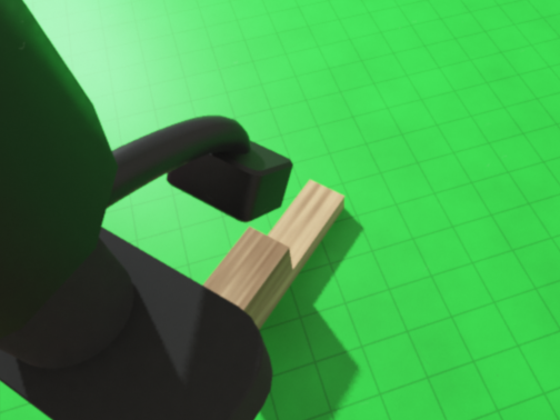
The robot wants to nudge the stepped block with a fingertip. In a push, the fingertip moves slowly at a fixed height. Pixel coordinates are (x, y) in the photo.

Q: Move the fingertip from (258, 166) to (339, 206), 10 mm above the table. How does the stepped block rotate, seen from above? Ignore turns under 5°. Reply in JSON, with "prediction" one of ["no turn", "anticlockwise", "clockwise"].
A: {"prediction": "clockwise"}
